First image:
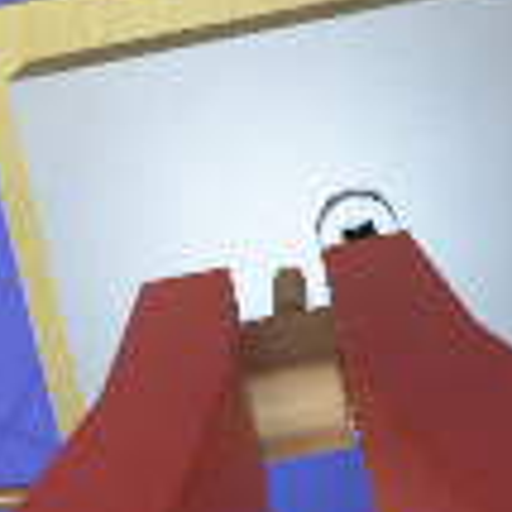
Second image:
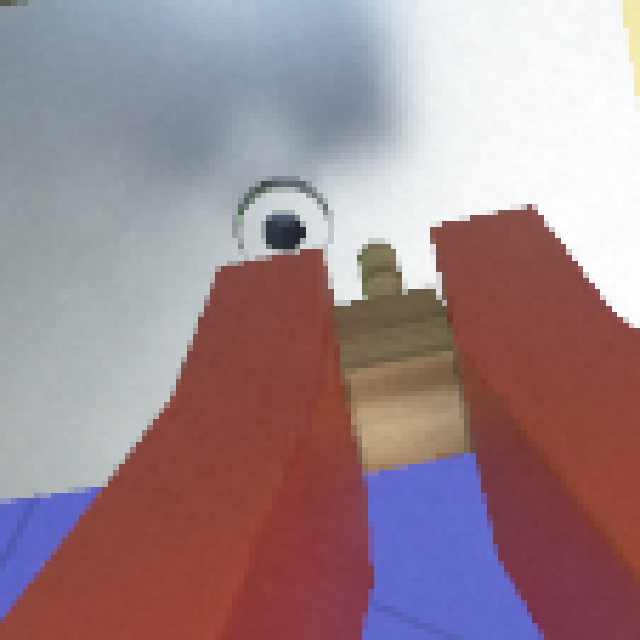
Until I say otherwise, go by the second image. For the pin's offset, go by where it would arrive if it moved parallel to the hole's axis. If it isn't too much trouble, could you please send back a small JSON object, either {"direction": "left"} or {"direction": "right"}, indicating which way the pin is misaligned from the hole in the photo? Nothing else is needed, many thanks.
{"direction": "right"}
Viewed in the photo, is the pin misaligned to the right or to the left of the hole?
Right
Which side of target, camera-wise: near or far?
Near.
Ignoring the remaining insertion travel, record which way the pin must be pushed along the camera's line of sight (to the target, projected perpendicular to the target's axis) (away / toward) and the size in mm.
Away, 1 mm
